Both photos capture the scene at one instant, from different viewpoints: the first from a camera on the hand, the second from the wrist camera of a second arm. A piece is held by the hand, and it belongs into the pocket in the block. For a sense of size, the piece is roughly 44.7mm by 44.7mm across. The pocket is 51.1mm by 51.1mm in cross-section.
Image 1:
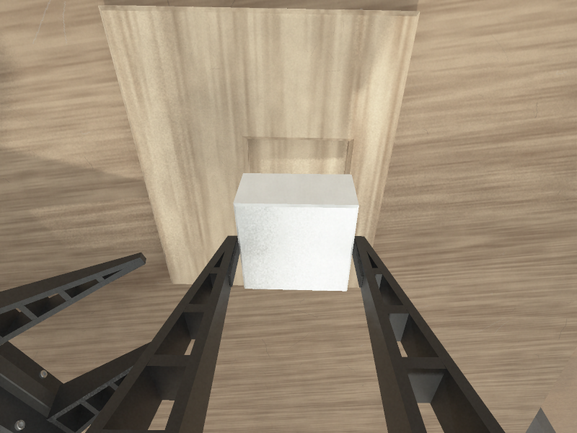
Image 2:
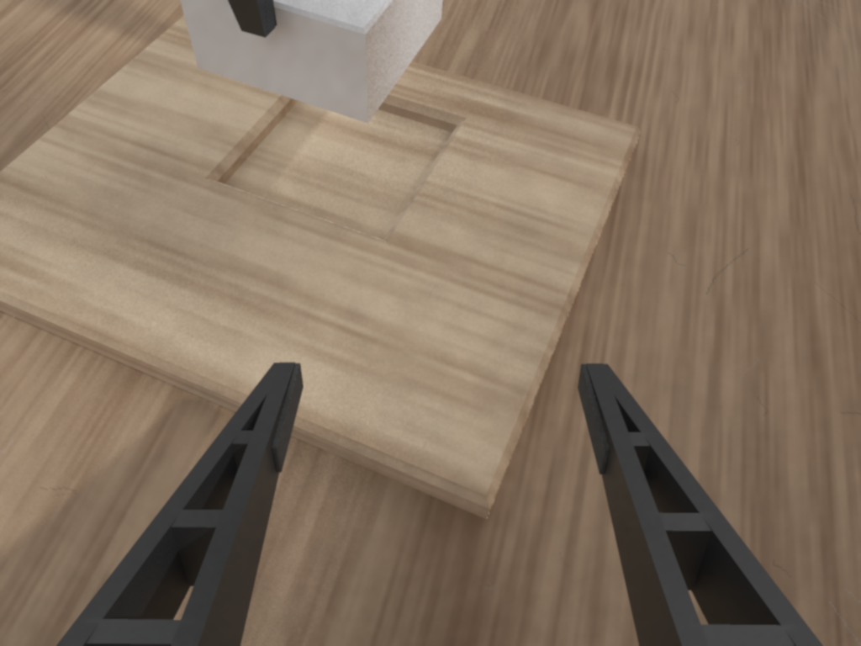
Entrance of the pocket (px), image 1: (296, 187)
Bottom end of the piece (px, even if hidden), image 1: (296, 216)
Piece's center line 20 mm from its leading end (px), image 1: (295, 245)
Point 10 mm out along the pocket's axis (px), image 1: (296, 196)
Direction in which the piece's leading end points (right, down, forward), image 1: [0.04, -0.59, 0.81]
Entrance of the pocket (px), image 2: (341, 146)
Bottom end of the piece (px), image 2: (325, 45)
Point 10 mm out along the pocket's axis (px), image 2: (339, 118)
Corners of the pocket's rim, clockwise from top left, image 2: (307, 74), (457, 119), (383, 234), (215, 175)
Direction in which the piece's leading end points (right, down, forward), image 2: [-0.05, 0.55, 0.83]
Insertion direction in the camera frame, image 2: [-0.03, 0.58, 0.81]
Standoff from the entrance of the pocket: 32 mm
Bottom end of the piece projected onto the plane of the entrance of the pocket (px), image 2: (335, 144)
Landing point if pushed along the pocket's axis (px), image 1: (296, 183)
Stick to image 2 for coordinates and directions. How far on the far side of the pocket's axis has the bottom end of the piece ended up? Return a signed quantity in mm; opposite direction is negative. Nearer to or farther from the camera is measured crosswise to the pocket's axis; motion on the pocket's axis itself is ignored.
1
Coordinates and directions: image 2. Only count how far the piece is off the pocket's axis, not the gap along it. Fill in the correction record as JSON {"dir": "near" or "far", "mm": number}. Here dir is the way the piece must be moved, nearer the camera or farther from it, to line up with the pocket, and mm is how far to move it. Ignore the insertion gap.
{"dir": "near", "mm": 1}
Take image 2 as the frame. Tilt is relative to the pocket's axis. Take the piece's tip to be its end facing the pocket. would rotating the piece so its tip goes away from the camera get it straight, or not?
no
